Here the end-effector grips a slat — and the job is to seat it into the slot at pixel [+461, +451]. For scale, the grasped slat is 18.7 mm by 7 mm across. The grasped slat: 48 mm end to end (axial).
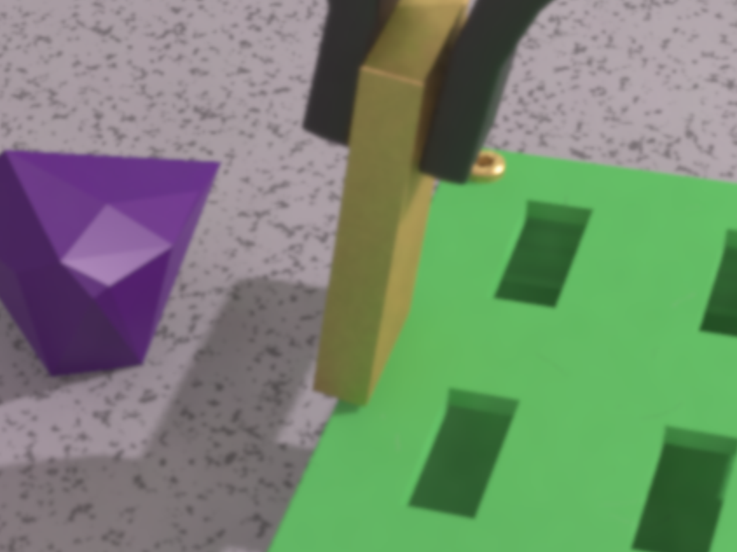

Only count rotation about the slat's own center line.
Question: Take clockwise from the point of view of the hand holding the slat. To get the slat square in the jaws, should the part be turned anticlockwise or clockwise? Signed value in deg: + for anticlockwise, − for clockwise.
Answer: 0
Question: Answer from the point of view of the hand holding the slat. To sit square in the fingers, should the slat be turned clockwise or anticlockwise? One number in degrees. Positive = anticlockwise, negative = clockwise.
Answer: 0
